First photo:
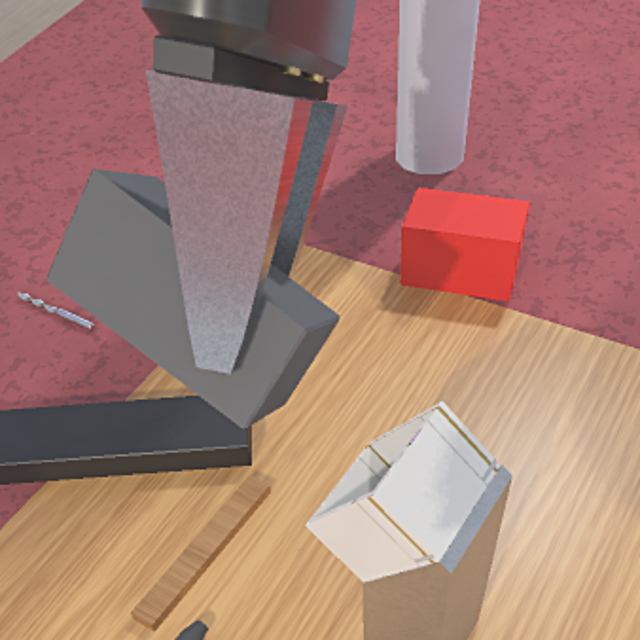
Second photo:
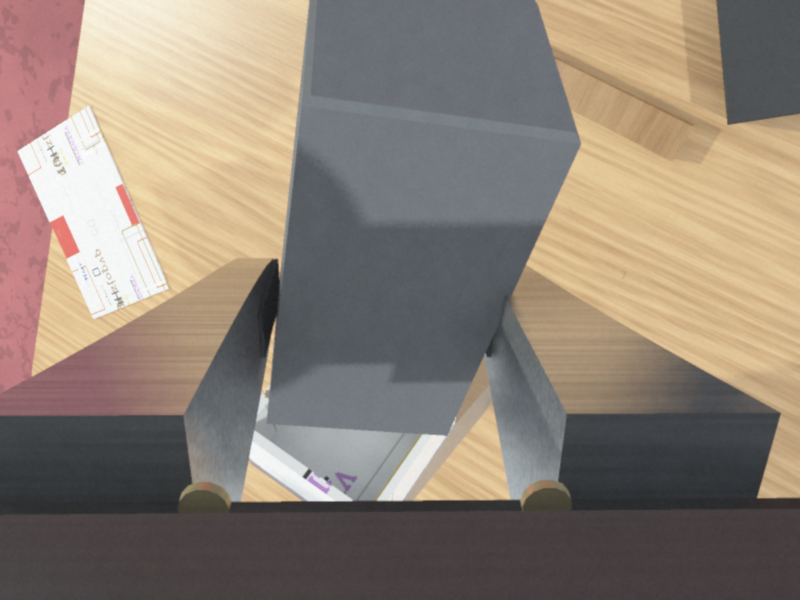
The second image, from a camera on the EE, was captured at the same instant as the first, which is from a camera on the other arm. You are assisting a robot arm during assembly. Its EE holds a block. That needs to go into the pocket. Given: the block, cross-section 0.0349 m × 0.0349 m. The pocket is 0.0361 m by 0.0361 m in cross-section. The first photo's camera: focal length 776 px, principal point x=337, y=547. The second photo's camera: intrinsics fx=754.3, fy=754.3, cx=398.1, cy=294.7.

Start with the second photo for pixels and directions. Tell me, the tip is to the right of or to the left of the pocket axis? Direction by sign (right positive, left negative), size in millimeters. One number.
2.6
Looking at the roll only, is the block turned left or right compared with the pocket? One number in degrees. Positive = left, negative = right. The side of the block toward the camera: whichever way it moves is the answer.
-35
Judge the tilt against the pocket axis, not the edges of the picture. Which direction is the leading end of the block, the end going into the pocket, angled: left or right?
left
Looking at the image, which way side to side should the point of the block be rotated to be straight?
Right
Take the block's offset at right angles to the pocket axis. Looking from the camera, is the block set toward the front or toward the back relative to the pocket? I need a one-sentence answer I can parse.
It is set toward the front.
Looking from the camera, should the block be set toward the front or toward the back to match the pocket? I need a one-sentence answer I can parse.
It should be set toward the back.
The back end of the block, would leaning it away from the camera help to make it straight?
No
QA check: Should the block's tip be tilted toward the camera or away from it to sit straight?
The tip should be tilted 12° away from the camera.
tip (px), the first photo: x=295, y=372
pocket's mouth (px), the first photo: x=371, y=465
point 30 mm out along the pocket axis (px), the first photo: x=303, y=395
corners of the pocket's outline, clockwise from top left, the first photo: x=370, y=444, x=433, y=409, x=373, y=490, x=313, y=518
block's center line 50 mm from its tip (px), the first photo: x=162, y=271
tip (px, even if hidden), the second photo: x=357, y=358
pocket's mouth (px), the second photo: x=350, y=408
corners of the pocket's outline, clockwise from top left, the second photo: x=335, y=318, x=449, y=391, x=367, y=510, x=248, y=426
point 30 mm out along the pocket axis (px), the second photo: x=345, y=361
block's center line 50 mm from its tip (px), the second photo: x=404, y=173
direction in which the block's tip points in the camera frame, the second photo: [-0.19, 0.65, 0.74]
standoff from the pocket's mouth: 36.6 mm
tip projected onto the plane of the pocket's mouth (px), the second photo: x=361, y=416
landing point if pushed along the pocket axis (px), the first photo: x=377, y=457
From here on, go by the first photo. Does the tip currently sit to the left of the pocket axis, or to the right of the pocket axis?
right
